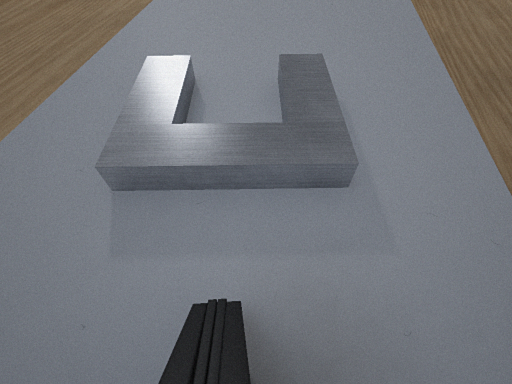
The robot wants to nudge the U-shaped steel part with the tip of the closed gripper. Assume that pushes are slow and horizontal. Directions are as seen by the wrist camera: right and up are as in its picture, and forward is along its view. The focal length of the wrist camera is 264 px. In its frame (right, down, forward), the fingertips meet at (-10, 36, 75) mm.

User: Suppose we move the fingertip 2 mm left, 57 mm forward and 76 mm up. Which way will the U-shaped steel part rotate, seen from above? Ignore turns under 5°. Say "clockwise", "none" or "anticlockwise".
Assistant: none
